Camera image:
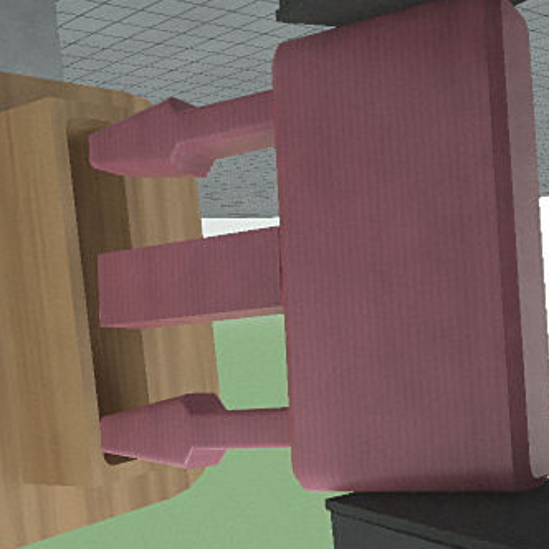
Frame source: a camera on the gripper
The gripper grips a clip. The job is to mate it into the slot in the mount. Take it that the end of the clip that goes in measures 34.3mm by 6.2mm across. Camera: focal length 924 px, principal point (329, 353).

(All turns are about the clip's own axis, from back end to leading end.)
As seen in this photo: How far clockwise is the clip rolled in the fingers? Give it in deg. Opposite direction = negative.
7
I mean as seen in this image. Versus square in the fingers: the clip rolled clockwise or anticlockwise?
Clockwise
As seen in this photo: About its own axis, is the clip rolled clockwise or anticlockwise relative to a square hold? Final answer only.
Clockwise
